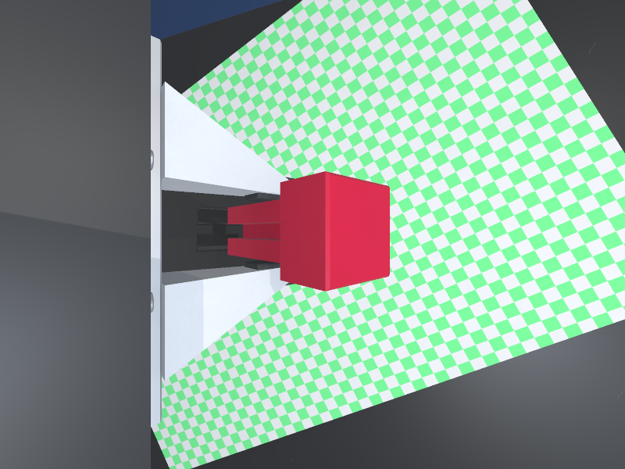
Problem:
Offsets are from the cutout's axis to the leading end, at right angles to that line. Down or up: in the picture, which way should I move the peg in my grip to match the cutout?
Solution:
down
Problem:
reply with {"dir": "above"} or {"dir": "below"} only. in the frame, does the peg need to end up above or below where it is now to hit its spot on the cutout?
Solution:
{"dir": "below"}
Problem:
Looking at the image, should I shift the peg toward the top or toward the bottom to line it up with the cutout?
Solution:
Shift it toward the bottom of the image.
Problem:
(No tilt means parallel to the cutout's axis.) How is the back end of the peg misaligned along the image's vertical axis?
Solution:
Tilted up
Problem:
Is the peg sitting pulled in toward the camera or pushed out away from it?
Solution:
Pushed out away from the camera, 5.9 mm.
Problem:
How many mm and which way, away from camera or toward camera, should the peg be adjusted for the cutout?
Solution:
5.9 mm toward the camera.
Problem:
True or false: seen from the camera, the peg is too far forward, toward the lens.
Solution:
False
